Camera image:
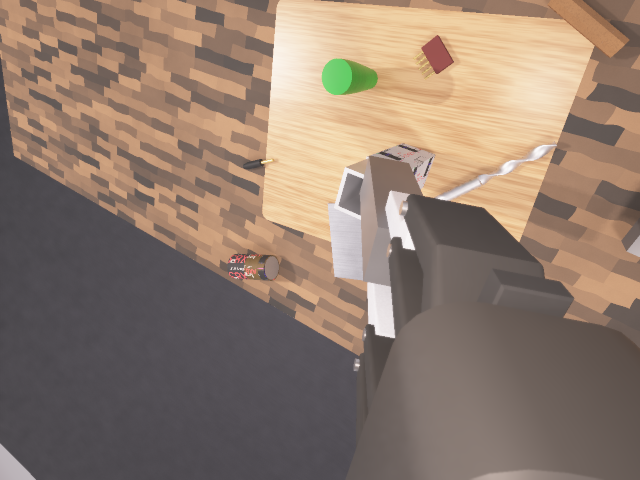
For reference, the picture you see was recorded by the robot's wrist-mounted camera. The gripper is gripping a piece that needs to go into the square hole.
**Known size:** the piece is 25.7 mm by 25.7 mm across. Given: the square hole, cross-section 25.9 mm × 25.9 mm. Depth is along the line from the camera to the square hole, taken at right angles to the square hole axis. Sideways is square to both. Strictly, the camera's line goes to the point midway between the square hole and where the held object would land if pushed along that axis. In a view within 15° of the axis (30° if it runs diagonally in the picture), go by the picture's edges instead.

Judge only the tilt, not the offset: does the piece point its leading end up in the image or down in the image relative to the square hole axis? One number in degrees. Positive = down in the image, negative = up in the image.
-18
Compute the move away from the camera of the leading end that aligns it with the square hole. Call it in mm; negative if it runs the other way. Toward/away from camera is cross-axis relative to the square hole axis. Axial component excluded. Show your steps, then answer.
Leading end at (383, 178), square hole at (358, 196)
Gap along the axis ≈ 8.3 mm
Pushed straight in, it lands at (388, 176)
Its miss has a component of 35.4 px closer to the camera
Scale that way ≈ 1.37 px/mm
Offset = 35.4 / 1.37 = 25.8 mm
Final answer: 25.8
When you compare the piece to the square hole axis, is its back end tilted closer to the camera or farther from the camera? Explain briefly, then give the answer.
Leading end at (383, 178)
30 mm back along its center line: (387, 195)
If it were straight, that would be at (366, 188)
The difference has a component of 13.2 px closer to the camera
At about 1.61 px/mm, that's 13.2 / 1.61 = 8.2 mm
Its back end leans asin(8.2 / 30) = 16° that way, so its leading end points farther from the camera
Final answer: Closer
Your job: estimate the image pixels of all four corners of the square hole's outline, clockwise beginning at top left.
(347, 172), (381, 185), (370, 219), (338, 205)
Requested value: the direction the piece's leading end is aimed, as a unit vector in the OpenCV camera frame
[0.08, -0.46, 0.89]
